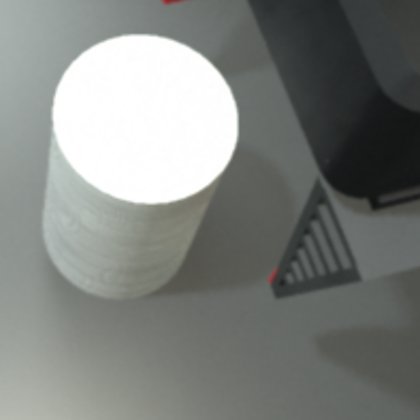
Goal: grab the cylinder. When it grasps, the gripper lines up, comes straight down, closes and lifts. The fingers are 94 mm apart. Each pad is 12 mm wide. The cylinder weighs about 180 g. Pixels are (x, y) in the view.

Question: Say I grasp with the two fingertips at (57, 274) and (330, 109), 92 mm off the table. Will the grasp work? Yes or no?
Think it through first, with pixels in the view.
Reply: Way in: clear.
The fingers overlap it by 2 mm from their tips.
They meet a corner or a slope.
That's too steep for friction to hold.
Answer: No
